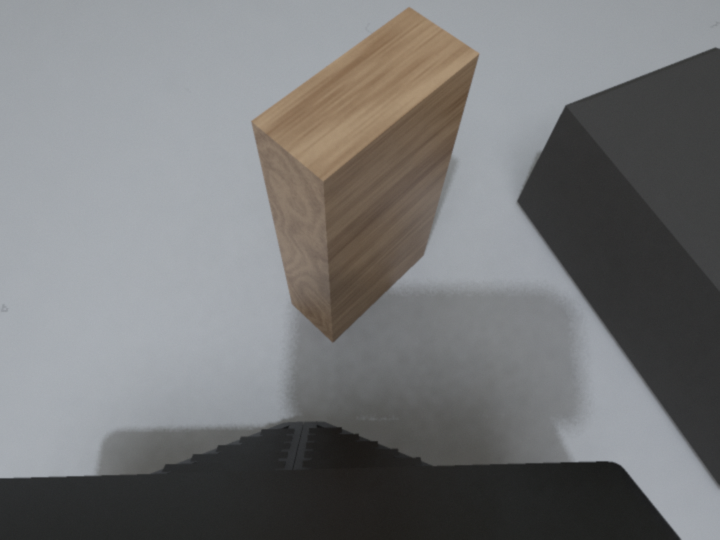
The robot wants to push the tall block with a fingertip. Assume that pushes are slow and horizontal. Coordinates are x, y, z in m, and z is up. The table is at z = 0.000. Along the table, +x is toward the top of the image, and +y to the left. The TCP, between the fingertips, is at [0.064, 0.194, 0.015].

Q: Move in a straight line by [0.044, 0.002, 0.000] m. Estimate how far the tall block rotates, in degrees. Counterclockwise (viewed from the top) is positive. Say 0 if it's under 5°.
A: -15

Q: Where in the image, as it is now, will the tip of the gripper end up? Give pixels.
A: [303, 283]

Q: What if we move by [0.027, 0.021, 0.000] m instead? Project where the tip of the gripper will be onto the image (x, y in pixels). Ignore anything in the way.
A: [234, 336]

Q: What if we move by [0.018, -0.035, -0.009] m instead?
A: [429, 376]

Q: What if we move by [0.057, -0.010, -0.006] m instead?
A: [346, 252]
